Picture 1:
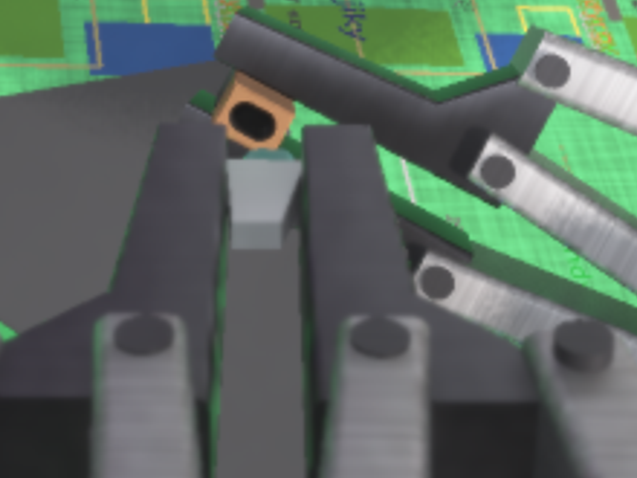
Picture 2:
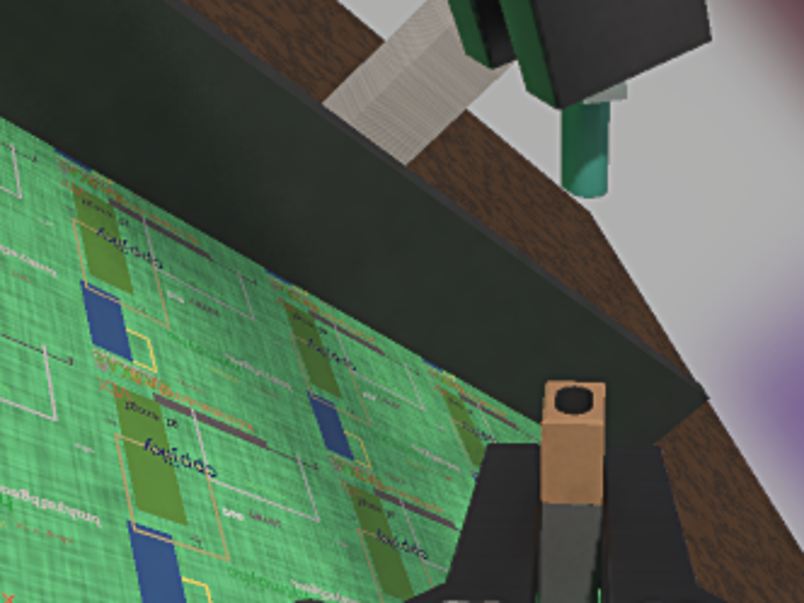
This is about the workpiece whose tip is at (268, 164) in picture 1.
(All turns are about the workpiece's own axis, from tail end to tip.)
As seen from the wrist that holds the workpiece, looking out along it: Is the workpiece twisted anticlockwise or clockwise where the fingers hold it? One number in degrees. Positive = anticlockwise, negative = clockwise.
0
